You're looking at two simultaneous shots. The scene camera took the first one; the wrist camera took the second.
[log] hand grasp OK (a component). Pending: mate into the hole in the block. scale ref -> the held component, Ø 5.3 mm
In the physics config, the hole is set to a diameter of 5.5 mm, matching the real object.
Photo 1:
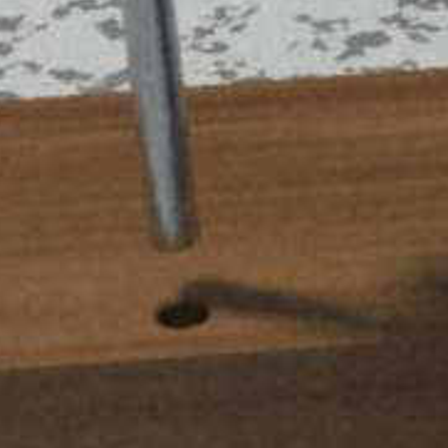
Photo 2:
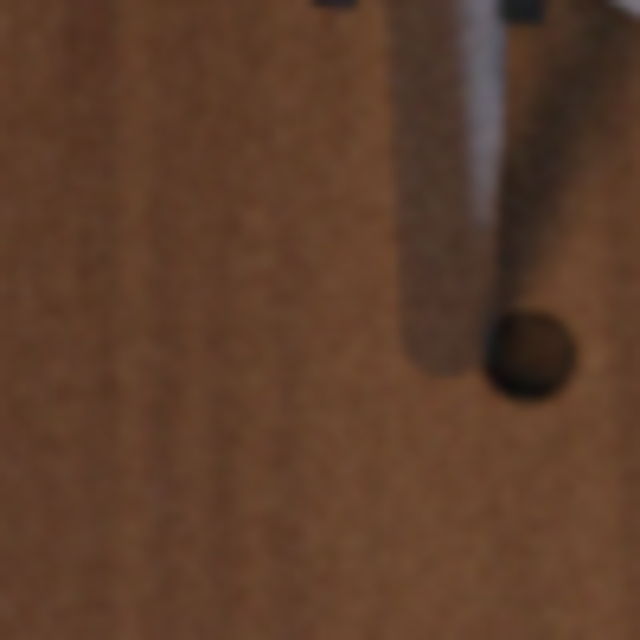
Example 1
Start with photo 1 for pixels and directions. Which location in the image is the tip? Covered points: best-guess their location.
(174, 238)
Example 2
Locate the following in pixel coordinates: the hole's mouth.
(183, 312)
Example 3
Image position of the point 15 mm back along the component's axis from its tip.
(160, 110)
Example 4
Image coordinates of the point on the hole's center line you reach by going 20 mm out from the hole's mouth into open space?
(162, 137)
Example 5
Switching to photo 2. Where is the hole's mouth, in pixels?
(528, 352)
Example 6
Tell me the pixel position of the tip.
(446, 332)
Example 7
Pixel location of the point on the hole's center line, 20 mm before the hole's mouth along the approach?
(517, 244)
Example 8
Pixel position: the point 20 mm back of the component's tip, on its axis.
(446, 215)
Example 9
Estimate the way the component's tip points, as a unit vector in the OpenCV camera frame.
[0.00, 0.40, 0.92]
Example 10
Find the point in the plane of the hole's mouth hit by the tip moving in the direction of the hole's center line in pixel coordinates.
(452, 362)
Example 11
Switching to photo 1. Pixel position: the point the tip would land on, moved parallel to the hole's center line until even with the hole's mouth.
(180, 289)
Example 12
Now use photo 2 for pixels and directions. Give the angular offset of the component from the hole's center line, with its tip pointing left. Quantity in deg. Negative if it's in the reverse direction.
3
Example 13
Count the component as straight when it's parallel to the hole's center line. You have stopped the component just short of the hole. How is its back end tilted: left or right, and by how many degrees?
Right, 3°
